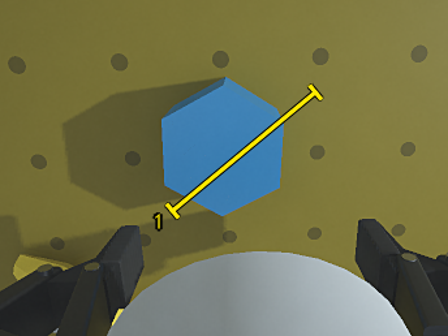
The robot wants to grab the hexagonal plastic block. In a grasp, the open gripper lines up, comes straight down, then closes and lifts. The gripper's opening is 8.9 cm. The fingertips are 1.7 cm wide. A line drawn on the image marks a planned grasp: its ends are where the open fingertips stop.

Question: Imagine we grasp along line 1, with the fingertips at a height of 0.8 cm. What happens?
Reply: It's held firmly, and lifts cleanly.
